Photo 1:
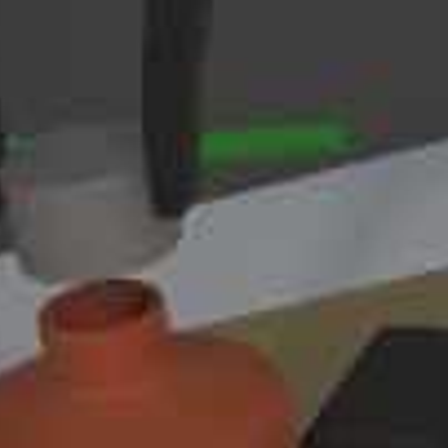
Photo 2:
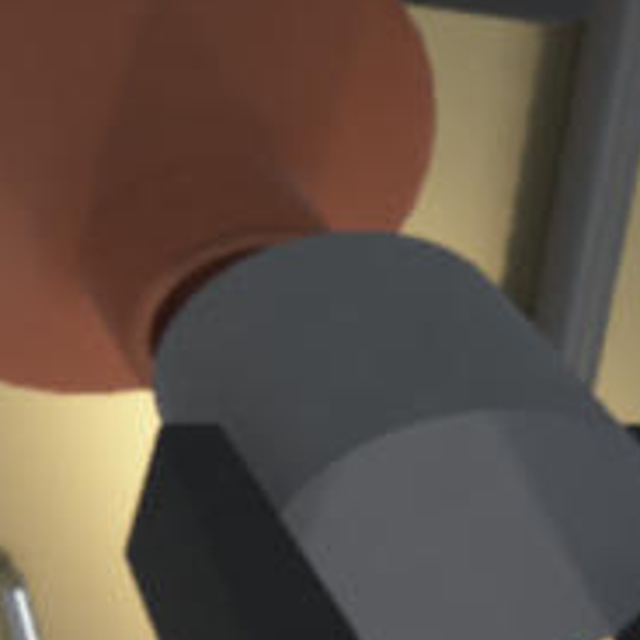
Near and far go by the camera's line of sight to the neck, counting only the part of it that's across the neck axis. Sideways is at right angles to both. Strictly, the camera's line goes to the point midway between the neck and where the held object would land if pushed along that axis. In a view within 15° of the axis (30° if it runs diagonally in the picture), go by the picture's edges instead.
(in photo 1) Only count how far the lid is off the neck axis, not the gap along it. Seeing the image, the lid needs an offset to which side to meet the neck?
The left
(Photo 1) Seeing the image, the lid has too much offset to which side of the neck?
The right
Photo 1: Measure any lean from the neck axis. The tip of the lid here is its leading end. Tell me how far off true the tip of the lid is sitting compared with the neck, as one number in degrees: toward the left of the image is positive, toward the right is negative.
-3°
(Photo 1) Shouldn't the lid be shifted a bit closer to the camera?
Yes
